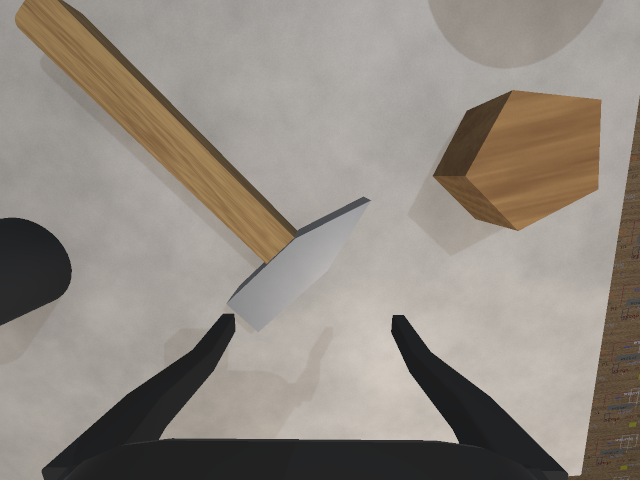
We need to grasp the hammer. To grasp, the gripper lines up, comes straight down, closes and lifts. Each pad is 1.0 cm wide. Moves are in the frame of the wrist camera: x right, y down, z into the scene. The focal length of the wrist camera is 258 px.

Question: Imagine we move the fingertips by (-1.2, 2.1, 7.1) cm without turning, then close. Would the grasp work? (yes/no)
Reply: no

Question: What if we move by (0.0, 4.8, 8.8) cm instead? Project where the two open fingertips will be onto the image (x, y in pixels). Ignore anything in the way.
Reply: (269, 346) and (362, 347)

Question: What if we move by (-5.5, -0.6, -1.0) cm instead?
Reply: (110, 317) and (280, 319)
